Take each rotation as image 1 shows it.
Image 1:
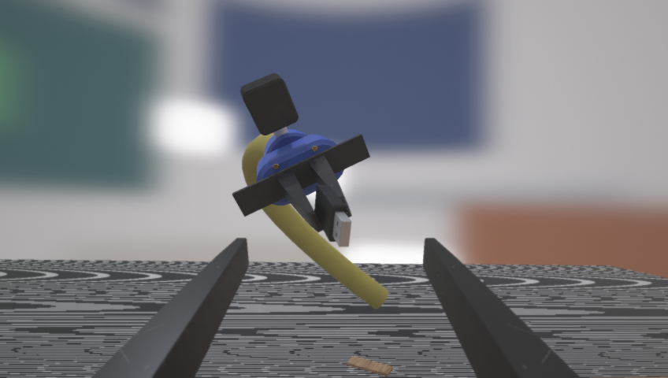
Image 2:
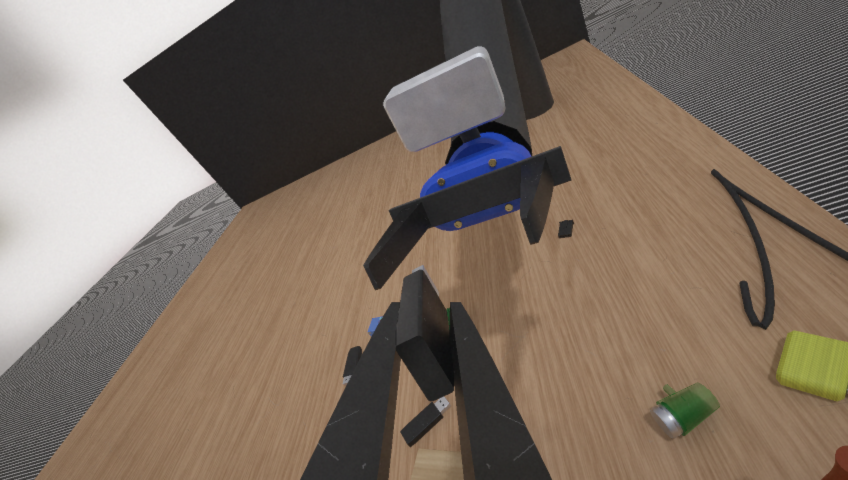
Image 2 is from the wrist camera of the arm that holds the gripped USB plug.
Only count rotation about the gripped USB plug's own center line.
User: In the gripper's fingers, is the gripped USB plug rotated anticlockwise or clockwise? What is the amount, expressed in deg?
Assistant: Clockwise, 28 degrees

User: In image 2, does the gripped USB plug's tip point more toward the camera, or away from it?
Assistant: Away

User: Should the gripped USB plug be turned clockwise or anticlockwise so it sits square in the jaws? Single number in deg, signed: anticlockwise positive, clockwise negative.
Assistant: 28
